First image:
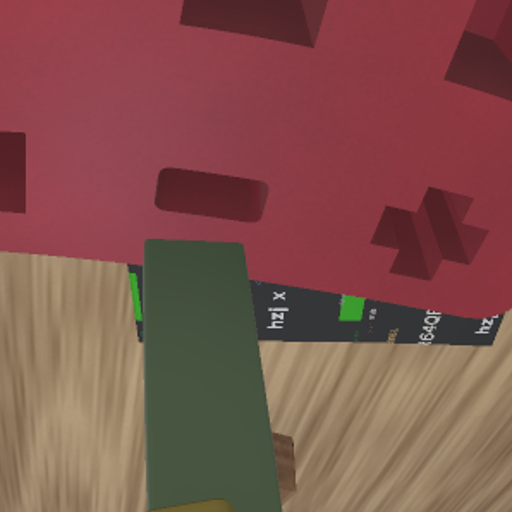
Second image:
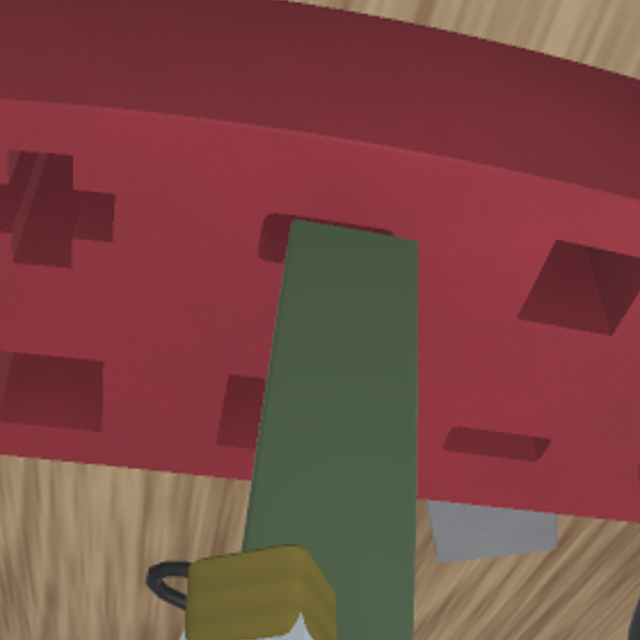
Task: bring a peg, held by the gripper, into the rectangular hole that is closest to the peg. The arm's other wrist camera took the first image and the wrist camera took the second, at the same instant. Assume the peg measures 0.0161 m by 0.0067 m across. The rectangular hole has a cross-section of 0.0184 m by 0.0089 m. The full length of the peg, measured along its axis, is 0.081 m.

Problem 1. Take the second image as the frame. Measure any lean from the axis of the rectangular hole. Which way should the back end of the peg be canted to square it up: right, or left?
It should be canted right.

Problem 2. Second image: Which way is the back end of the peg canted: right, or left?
It's canted left.

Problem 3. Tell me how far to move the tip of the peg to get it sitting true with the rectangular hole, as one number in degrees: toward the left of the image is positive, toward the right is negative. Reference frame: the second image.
4.7°

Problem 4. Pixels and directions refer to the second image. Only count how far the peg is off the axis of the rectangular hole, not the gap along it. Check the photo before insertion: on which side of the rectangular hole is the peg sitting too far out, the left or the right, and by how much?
The right, 3.3 mm

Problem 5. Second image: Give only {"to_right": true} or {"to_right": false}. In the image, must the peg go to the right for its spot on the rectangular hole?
{"to_right": false}

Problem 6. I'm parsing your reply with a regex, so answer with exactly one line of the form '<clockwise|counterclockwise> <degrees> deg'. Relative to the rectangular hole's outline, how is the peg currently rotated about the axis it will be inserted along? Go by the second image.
counterclockwise 2.6 deg

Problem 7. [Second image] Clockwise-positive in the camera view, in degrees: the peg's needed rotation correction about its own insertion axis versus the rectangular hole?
2.6°

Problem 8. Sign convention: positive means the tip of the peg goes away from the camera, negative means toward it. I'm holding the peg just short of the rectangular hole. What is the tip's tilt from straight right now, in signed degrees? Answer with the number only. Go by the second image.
2.3

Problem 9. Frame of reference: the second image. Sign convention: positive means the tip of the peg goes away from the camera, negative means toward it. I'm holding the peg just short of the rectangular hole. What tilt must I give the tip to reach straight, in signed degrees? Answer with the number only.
-2.3

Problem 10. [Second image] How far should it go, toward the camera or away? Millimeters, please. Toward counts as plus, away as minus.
-6.3 mm
